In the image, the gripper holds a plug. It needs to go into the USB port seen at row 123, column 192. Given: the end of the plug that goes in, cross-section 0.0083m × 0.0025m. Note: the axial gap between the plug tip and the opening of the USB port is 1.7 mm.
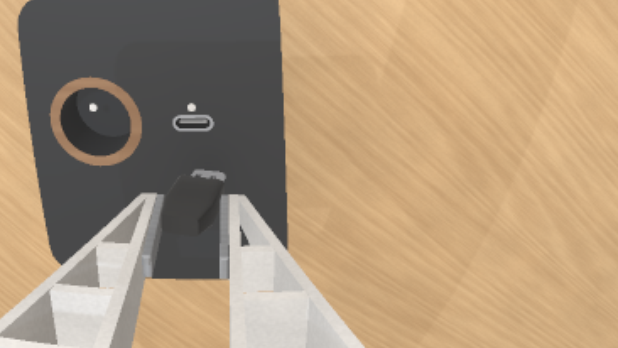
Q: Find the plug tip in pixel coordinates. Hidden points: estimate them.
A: (209, 174)
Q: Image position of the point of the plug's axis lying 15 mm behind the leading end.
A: (191, 205)
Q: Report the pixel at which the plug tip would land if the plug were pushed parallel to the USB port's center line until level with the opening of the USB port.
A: (210, 171)
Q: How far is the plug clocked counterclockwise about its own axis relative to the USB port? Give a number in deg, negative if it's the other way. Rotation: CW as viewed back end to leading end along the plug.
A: -3
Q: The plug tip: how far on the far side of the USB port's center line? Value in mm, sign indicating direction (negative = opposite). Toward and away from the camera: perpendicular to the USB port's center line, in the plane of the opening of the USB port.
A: 11.7
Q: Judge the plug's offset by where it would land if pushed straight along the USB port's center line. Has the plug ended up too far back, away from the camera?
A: Yes
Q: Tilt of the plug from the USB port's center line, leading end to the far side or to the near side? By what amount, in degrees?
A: 6° to the near side
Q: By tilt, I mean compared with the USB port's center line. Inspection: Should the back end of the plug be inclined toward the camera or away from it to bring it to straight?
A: The back end should be inclined 6° toward the camera.
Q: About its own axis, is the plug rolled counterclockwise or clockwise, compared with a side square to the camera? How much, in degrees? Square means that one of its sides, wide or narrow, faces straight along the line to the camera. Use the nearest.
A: 26° counterclockwise
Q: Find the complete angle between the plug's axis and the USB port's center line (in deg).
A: 10
